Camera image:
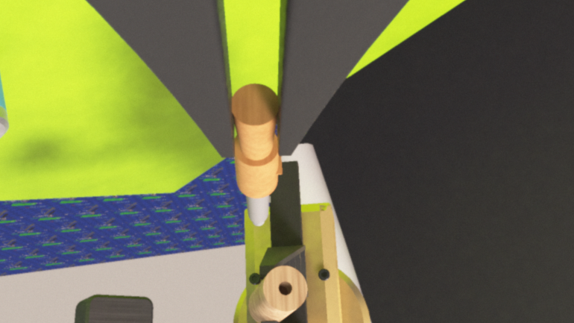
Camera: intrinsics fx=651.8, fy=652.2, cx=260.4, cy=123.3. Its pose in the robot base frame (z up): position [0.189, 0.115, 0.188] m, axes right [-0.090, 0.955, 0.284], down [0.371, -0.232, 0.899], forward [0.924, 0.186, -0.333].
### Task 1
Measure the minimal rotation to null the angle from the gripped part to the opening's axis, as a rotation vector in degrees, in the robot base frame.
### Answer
[1, 6, -8]
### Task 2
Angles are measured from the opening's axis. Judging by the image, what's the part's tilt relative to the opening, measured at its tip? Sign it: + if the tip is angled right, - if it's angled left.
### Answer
9°
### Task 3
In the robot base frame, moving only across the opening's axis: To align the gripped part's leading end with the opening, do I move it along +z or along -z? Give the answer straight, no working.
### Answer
+z
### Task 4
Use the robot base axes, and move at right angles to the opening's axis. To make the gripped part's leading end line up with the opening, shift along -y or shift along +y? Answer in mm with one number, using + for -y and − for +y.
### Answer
-2.4
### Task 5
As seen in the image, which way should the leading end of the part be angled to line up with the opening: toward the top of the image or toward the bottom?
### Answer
top
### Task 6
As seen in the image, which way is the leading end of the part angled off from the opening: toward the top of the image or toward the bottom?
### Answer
bottom
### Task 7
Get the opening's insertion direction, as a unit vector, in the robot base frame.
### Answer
[1.00, -0.07, 0.02]
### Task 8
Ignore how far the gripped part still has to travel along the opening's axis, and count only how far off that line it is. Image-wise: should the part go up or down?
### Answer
Down
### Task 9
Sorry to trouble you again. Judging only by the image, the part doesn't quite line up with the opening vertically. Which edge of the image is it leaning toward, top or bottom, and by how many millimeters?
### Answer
Top, 19.7 mm
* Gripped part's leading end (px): (258, 220)
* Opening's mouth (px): (285, 288)
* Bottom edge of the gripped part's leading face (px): (258, 226)
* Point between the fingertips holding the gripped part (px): (256, 137)
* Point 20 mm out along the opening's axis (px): (299, 274)
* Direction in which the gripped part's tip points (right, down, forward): [0.01, 0.46, 0.89]
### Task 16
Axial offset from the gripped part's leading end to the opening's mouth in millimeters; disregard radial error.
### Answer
Can't tell exactly from nearly end-on: roughly 0 to 19 mm. A look from the side would help.
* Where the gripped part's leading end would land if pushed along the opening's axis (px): (257, 222)
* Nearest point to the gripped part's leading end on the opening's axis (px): (286, 286)
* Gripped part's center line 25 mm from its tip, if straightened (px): (272, 194)
